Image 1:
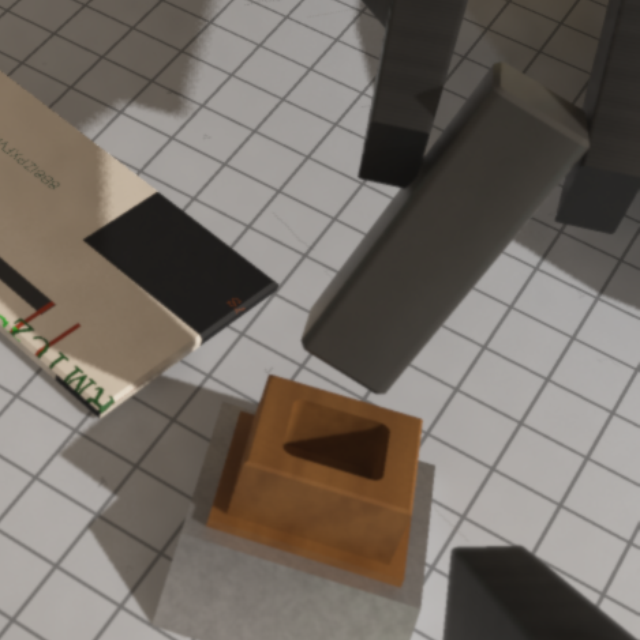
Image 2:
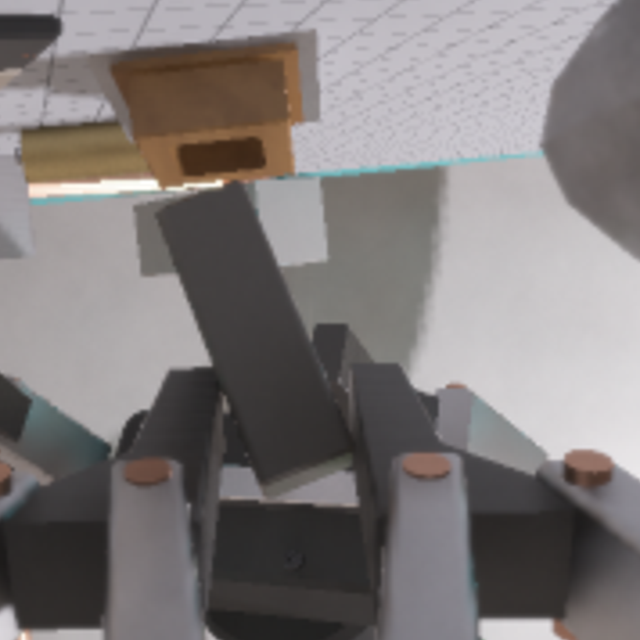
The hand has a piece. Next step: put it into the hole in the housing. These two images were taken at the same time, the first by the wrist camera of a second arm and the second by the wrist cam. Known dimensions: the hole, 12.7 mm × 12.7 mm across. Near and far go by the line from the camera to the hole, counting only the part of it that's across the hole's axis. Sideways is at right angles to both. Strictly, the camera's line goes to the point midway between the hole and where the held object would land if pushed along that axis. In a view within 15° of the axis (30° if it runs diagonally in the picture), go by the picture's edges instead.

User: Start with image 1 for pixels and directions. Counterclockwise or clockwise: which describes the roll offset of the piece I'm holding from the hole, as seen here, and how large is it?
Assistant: Clockwise, 3°.
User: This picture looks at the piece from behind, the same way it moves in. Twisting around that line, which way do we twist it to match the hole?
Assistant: Counterclockwise.
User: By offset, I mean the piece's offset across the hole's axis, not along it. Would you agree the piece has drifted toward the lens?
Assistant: No
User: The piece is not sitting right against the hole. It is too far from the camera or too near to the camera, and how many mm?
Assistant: Too far from the camera, by 5.0 mm.
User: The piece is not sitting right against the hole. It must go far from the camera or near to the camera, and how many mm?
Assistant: Near to the camera, by 5.0 mm.
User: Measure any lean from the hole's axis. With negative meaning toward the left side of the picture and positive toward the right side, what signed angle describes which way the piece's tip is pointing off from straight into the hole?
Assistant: -16°
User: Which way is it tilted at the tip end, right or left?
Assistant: left
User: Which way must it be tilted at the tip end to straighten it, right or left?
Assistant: right
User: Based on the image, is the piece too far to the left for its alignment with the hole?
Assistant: Yes
